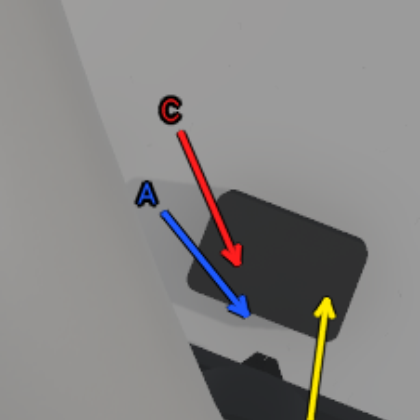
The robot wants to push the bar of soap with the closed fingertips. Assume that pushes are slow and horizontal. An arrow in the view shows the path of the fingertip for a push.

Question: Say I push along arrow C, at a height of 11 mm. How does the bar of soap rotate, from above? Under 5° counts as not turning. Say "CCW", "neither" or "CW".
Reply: CCW
